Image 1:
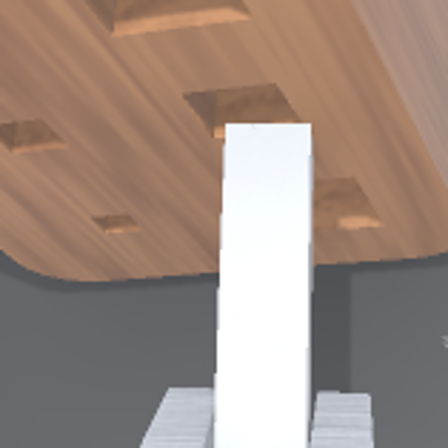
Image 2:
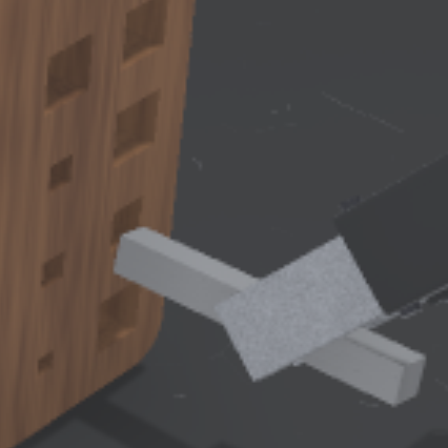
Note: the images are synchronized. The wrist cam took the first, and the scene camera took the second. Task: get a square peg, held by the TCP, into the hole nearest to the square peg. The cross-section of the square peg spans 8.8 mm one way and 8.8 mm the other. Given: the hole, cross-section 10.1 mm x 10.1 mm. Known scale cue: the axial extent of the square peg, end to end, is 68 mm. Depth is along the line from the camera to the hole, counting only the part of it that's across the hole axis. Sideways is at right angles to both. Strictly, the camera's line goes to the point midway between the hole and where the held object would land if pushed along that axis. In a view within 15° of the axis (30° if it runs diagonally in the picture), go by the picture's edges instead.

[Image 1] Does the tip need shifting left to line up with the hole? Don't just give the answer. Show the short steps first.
Tip at (270, 143), hole at (243, 111)
Gap along the axis ≈ 0.5 mm
Pushed straight in, it lands at (270, 139)
Its miss has a component of 29.2 px right
Scale that way ≈ 9.59 px/mm
Offset = 29.2 / 9.59 = 3.0 mm
Answer: yes
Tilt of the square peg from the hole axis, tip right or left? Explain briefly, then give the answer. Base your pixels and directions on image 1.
Tip at (270, 143)
30 mm back along its center line: (264, 413)
If it were straight, that would be at (255, 417)
The difference has a component of 8.4 px right
At about 10.06 px/mm, that's 8.4 / 10.06 = 0.8 mm
Its tail end leans asin(0.8 / 30) = 2° that way, so its tip points left
Answer: left
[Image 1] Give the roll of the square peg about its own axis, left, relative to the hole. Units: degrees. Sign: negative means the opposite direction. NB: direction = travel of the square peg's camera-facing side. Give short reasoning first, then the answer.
Across its tip, its midline runs from (229, 144) to (312, 143)
Matched to the hole, that would run from (231, 149) to (310, 138)
So it's rolled about 14° right
Answer: -14
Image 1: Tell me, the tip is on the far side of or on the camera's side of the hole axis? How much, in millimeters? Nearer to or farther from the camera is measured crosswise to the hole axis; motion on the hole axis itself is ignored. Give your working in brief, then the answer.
Image 1: tip at (270, 143), hole at (243, 111)
Image 2: tip at (128, 249), hole at (127, 223)
Let g be the gap along the axis, d the offset away from image 1's camera, and s the offset to the right in image 1
s ≈ 3.1 mm
In image 1 it looks 3.2 mm out along the axis: 0.89 g + 0.45 d = 3.2
In image 2 it looks 4.7 mm across the axis (down is positive): 0.94 d - 0.35 s = 4.7
Solving: g = 0.5 mm, d = 6.2 mm
Answer: 6.2 mm to the far side
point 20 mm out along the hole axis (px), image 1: (231, 295)
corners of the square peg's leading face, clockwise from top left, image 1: (225, 124), (310, 123), (313, 162), (232, 163)
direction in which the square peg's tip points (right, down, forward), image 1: [-0.01, -0.96, 0.29]
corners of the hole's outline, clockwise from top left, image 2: (113, 214), (143, 195), (139, 233), (110, 252)
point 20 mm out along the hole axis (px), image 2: (203, 264)
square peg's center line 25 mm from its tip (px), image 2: (227, 295)
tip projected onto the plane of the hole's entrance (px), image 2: (126, 248)
